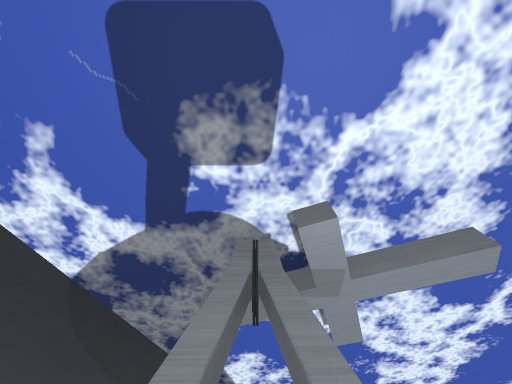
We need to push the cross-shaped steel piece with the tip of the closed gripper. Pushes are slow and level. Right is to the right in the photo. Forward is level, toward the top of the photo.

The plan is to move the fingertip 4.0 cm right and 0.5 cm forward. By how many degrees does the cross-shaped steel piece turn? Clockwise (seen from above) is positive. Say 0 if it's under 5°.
30

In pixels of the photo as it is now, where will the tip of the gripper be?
(354, 241)

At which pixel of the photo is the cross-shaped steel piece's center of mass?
(331, 283)

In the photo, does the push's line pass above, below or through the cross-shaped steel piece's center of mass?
Above it
